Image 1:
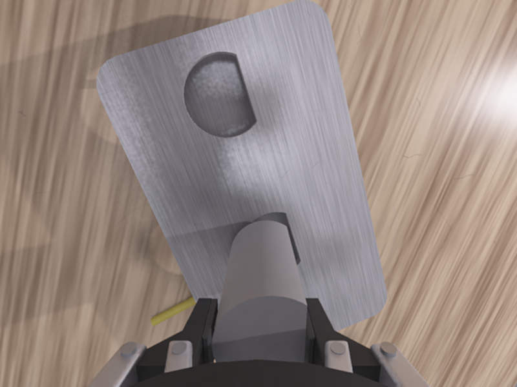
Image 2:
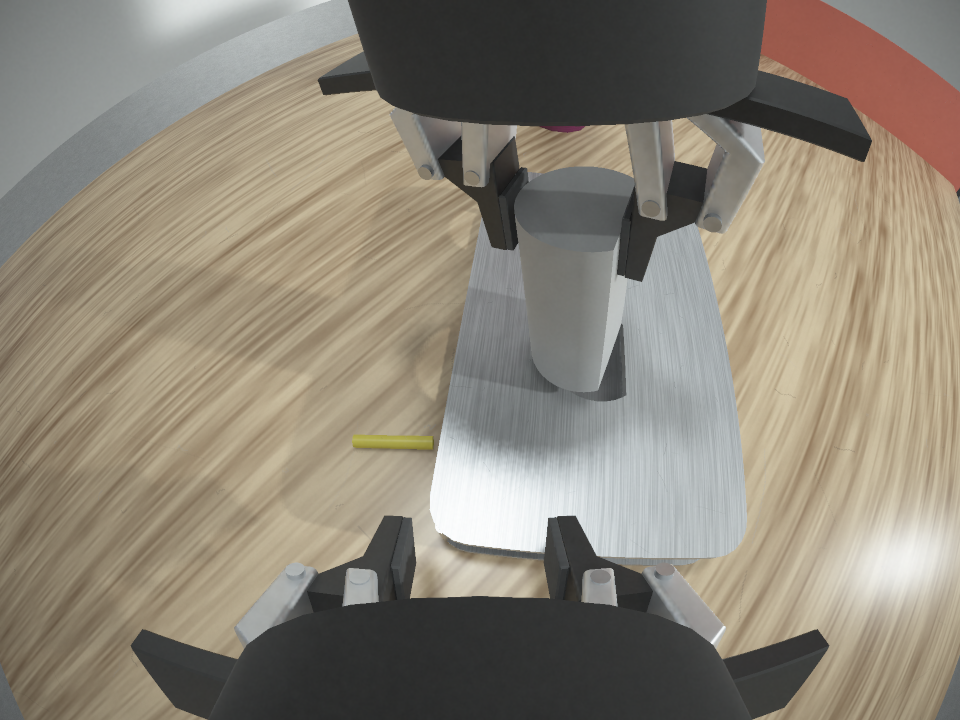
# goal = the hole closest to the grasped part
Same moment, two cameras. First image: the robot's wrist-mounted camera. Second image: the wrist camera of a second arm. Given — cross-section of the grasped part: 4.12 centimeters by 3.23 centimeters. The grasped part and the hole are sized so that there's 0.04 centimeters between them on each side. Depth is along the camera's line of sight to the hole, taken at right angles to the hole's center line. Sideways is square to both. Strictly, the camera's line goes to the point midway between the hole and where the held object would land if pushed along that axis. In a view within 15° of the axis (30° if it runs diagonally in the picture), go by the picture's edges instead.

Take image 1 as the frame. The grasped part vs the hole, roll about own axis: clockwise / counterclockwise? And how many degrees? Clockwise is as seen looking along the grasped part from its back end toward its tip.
18° clockwise
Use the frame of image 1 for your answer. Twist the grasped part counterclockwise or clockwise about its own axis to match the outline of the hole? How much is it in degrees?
18° counterclockwise
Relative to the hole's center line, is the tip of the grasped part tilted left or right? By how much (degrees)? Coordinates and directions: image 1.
9° right
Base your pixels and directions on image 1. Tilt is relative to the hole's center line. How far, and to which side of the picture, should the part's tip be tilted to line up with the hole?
9° to the left
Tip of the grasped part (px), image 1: (265, 253)
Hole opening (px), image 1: (275, 244)
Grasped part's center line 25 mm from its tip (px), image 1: (267, 276)
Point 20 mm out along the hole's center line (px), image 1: (283, 260)
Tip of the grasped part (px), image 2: (582, 347)
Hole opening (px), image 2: (596, 355)
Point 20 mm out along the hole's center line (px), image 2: (608, 327)
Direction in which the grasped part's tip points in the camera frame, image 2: [0.16, 0.55, 0.82]
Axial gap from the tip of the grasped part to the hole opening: 5.0 mm
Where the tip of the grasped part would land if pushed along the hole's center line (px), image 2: (579, 353)
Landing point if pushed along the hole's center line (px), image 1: (264, 249)
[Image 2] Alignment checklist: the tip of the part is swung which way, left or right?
right
